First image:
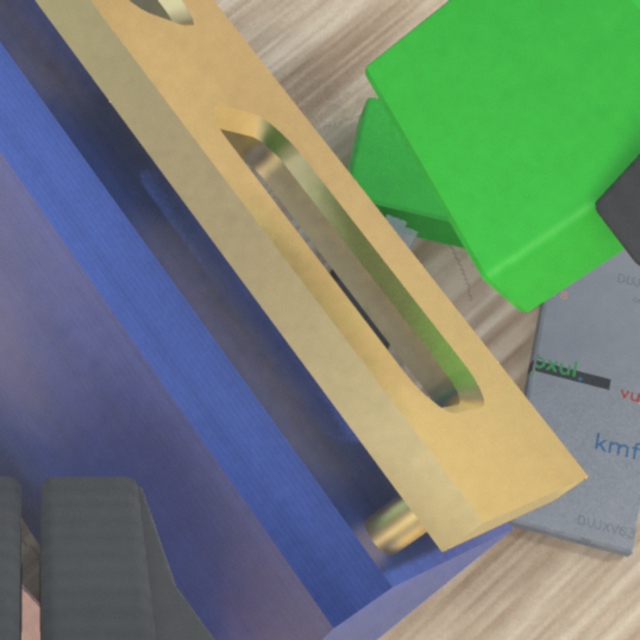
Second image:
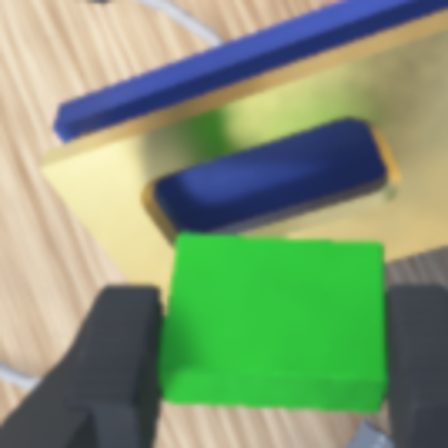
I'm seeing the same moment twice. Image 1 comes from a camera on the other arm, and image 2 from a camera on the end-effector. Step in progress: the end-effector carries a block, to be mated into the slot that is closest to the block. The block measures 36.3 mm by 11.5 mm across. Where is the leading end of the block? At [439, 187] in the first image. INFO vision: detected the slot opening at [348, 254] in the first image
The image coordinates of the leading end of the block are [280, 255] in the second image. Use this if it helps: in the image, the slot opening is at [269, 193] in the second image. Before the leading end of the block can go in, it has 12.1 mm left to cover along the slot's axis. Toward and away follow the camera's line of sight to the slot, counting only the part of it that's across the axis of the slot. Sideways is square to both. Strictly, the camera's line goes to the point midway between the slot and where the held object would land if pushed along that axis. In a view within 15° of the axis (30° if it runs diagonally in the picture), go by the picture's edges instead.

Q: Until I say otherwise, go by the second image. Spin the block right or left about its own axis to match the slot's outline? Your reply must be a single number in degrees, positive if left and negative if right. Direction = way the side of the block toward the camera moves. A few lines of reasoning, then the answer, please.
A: Across its leading end, its midline runs from [183, 252] to [377, 259]
Matched to the slot, that would run from [193, 275] to [373, 235]
So it's rolled about 23° right
Answer: +23

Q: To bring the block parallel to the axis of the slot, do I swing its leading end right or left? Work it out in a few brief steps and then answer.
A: Leading end at [280, 255]
20 mm back along its center line: [274, 348]
If it were straight, that would be at [279, 341]
The difference has a component of 5.2 px left
At about 6.05 px/mm, that's 5.2 / 6.05 = 0.9 mm
Its tail end leans asin(0.9 / 20) = 3° that way, so its leading end points right
Answer: left

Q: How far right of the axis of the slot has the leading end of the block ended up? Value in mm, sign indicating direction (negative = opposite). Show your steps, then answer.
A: Leading end at [280, 255], slot at [269, 193]
Gap along the axis ≈ 12.1 mm
Pushed straight in, it lands at [280, 210]
Its miss has a component of 11.1 px right
Scale that way ≈ 5.33 px/mm
Offset = 11.1 / 5.33 = 2.1 mm
Answer: +2.1

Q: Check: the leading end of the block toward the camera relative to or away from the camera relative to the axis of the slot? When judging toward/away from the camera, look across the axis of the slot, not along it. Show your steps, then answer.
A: The second image: leading end at [280, 255], slot at [269, 193]
The first image: leading end at [439, 187], slot at [348, 254]
Let g be the gap along the axis, d the offset away from the second image's camera, and s the offset to the right in the second image
s ≈ 2.1 mm
In the second image it looks 11.3 mm out along the axis: 0.66 g + 0.75 d - 0.01 s = 11.3
In the first image it looks 12.9 mm out along the axis: 0.97 g + 0.2 d + 0.16 s = 12.9
Solving: g = 12.0 mm, d = 4.5 mm
Answer: away

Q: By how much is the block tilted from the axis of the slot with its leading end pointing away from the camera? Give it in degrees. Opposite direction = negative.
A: -5

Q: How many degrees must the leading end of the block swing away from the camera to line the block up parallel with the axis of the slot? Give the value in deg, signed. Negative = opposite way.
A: +5
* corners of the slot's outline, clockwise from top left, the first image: [212, 112], [276, 129], [481, 392], [432, 401]
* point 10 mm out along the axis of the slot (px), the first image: [412, 197]
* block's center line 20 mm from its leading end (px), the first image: [589, 78]
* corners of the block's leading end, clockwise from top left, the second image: [181, 234], [379, 241], [374, 276], [186, 269]
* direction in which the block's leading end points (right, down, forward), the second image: [0.05, -0.79, 0.62]
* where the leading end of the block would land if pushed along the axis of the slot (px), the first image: [362, 254]
